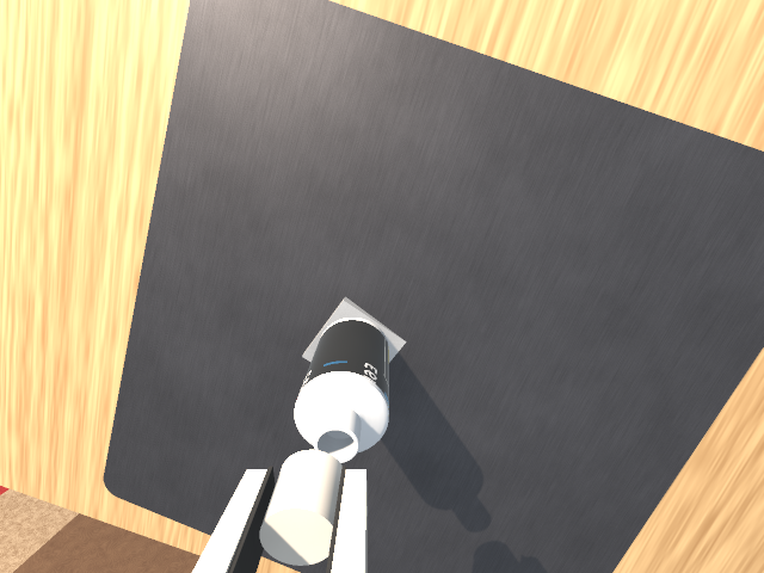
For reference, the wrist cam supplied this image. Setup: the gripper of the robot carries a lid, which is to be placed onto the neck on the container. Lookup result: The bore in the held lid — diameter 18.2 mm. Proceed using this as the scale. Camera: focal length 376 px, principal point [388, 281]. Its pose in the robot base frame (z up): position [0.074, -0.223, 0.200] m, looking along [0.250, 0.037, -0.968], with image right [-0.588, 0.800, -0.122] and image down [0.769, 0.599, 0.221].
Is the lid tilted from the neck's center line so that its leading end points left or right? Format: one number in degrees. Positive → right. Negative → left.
0
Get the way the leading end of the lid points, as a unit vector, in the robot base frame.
[0.00, -0.15, -0.99]
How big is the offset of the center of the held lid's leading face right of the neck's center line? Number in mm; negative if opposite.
-6
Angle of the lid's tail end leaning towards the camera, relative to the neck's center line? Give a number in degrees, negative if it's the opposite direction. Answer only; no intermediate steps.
0
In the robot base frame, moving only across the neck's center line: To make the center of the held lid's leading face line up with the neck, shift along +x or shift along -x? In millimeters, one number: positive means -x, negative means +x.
3
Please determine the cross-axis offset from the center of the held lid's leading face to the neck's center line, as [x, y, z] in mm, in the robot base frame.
[-3.2, 4.9, -0.8]
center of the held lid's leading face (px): [313, 475]
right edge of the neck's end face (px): [358, 449]
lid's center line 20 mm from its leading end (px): [300, 529]
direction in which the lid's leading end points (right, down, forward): [0.00, -0.31, 0.95]
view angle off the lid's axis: 46°
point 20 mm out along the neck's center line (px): [328, 489]
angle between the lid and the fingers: 0°
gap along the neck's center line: 14 mm
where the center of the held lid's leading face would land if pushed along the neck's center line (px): [320, 445]
